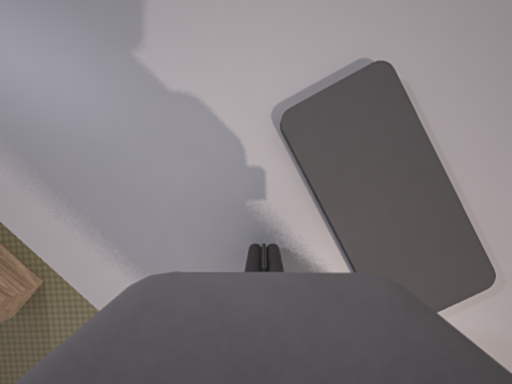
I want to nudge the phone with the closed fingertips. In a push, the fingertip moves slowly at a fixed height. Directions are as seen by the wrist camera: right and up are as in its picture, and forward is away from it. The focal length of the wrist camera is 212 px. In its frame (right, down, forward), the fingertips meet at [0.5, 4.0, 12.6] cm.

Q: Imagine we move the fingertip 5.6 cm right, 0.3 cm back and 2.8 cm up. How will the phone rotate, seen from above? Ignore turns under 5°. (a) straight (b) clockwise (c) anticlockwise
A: a
